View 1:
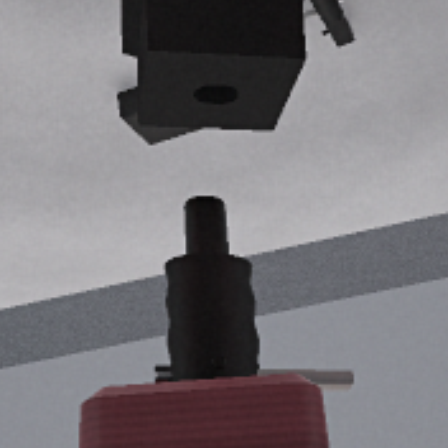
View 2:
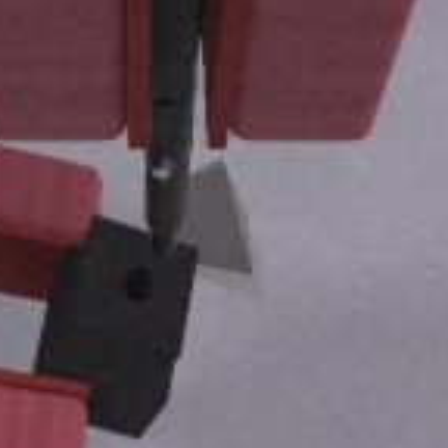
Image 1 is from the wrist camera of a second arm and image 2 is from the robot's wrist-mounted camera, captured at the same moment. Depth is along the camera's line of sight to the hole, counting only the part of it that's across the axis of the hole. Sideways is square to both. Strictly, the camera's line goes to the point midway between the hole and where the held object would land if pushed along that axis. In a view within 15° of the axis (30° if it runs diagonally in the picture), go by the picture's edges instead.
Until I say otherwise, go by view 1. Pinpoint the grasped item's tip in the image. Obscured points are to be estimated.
(204, 205)

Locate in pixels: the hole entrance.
(216, 94)

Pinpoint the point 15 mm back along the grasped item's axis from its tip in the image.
(214, 354)

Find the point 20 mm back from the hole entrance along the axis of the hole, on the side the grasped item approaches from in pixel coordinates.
(225, 301)

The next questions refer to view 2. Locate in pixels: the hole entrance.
(137, 284)

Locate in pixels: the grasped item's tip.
(163, 242)

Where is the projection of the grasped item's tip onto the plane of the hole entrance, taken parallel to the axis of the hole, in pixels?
(135, 295)

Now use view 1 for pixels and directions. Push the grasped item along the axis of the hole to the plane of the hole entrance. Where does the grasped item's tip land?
(200, 93)

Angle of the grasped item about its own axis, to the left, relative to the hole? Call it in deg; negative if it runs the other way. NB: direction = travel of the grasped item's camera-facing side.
1

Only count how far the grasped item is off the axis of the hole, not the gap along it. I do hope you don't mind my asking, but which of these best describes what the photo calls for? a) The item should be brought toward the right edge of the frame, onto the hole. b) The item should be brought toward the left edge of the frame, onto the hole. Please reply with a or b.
a

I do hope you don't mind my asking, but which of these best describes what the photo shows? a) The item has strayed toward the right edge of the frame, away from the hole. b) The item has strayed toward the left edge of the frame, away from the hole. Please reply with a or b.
b

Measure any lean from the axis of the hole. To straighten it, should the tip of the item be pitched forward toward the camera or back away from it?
The tip should be pitched forward toward the camera.

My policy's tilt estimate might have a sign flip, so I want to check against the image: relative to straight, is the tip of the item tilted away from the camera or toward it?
The tip is tilted away from the camera.

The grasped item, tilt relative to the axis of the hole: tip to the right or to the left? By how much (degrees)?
Left, 1 deg

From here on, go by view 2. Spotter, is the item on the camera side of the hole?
Yes
